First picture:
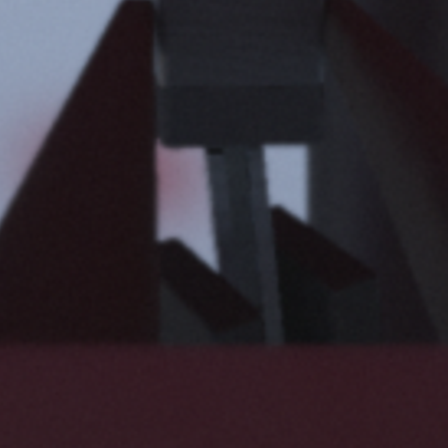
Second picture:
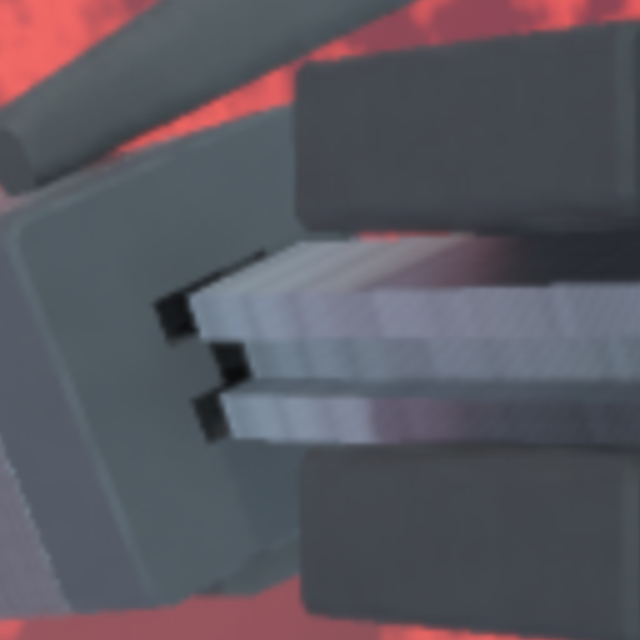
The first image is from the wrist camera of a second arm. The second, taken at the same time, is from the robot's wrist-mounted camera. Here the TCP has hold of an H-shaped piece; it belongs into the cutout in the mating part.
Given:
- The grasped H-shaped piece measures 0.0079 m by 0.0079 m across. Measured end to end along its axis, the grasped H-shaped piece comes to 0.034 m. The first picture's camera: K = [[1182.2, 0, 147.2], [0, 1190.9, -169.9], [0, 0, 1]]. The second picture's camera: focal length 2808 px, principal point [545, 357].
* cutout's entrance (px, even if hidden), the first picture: [231, 121]
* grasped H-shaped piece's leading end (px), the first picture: [231, 140]
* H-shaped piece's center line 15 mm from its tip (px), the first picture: [242, 242]
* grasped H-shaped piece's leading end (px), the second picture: [268, 339]
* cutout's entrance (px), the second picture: [236, 346]
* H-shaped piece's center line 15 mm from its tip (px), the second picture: [451, 338]
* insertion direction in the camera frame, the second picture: [-0.67, 0.11, 0.74]
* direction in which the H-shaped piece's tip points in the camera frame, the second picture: [-0.67, 0.00, 0.74]
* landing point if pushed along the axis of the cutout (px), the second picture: [237, 345]
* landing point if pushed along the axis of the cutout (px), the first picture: [231, 121]
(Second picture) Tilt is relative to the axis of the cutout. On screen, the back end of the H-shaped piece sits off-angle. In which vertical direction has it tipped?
Down
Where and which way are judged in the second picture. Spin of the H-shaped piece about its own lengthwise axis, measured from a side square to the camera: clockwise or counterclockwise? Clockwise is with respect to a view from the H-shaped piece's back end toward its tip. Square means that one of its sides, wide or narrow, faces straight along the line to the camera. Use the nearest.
counterclockwise
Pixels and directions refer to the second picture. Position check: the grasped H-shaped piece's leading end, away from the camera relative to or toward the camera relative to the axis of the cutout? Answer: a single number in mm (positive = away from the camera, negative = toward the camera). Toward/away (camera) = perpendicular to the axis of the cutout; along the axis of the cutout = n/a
0.0
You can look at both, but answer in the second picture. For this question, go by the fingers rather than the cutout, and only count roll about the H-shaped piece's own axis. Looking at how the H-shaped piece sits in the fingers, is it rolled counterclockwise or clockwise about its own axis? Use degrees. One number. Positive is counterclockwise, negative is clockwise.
20.8
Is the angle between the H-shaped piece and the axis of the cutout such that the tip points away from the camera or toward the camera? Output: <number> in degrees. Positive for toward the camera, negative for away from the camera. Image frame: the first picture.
3.0
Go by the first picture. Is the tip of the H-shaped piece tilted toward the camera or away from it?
toward
